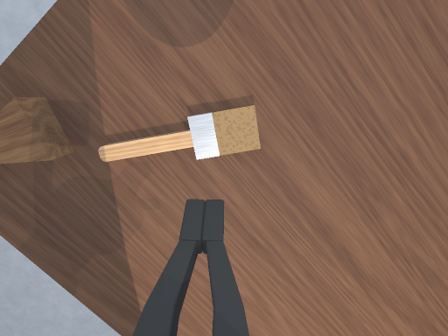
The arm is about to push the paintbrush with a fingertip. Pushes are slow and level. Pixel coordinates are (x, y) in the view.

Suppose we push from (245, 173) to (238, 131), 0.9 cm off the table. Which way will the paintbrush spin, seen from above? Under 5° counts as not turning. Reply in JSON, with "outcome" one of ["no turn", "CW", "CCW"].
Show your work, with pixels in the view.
In the view, it goes mostly up.
The center of mass is at (194, 137).
The push's line passes right of the center of mass.
Pushing up, right of the center of mass, turns it counterclockwise.
Answer: {"outcome": "CCW"}
